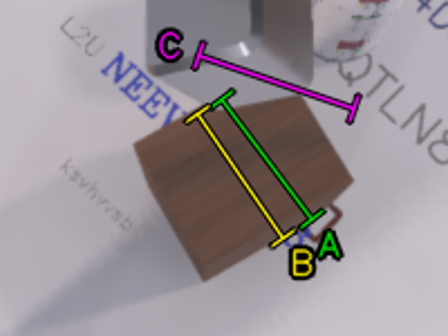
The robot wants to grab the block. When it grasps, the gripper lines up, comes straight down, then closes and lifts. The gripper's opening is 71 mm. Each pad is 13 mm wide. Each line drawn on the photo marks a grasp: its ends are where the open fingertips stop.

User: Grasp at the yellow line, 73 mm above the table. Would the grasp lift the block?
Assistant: Yes.
